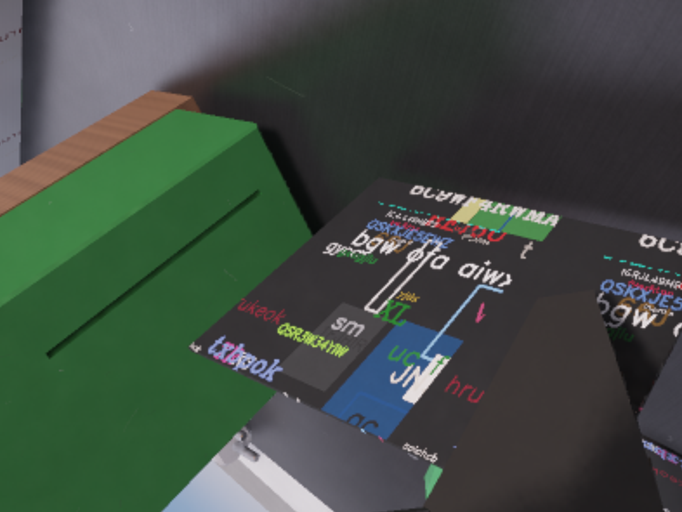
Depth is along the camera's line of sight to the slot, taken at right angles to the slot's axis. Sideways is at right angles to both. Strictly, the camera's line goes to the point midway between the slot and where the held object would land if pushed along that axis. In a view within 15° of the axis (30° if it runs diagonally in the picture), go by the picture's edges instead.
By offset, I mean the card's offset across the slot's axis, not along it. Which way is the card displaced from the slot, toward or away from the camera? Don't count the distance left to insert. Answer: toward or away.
away

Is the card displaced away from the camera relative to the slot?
Yes

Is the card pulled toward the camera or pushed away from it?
pushed

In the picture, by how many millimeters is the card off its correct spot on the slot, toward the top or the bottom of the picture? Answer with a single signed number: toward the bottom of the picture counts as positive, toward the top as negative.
-11.0 mm
